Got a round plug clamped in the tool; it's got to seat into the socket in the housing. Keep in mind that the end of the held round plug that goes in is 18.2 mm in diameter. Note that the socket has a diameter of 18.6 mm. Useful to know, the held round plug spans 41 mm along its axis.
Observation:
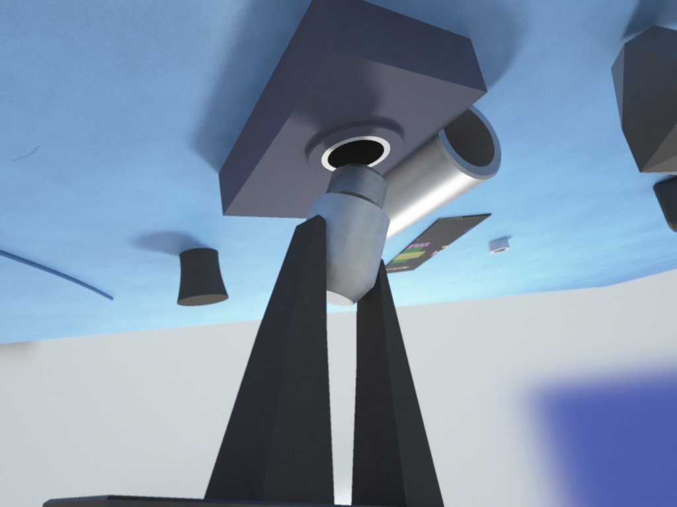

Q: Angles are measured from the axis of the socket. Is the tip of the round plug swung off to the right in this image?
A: Yes.

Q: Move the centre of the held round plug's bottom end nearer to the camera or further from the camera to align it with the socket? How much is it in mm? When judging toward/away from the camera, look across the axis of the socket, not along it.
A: 0.9 mm further

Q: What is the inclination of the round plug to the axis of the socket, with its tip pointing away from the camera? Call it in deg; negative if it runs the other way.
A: 8

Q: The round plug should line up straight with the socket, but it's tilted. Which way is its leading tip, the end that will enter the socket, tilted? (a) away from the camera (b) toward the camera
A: a

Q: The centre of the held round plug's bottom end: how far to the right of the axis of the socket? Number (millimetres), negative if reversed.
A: 0.6
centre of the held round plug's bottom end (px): (361, 174)
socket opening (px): (355, 155)
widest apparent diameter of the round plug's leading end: 40 px
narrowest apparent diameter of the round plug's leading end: 20 px
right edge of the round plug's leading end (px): (381, 177)
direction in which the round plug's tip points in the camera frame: [0.26, -0.91, 0.32]
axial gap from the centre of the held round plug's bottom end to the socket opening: 7.5 mm
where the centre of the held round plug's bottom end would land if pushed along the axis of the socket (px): (357, 153)
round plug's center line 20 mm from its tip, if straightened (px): (374, 234)
